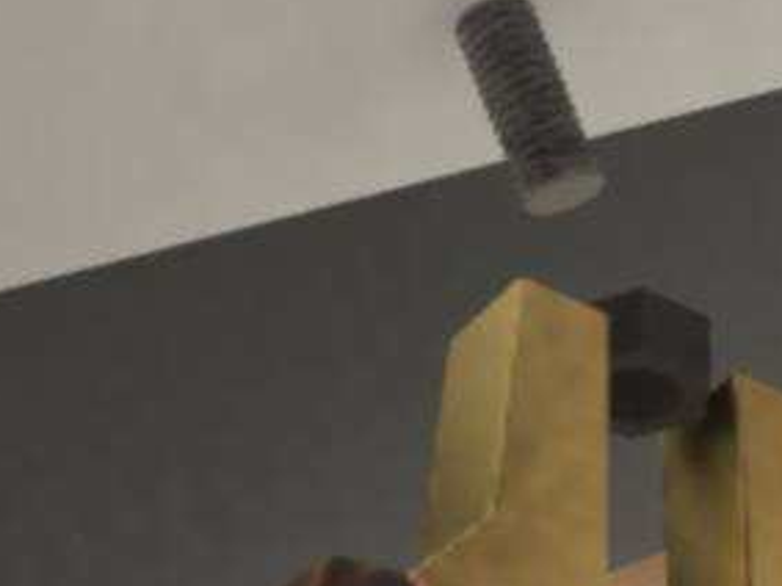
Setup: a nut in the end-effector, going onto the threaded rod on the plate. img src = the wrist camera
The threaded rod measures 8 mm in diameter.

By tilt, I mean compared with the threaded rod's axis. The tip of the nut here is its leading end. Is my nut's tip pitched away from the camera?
Yes.

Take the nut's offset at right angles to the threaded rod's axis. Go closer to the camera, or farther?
Closer.

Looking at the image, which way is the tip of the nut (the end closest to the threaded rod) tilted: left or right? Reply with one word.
right

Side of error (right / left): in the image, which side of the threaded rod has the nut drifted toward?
Right

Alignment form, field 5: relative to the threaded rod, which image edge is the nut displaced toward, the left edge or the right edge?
Right edge
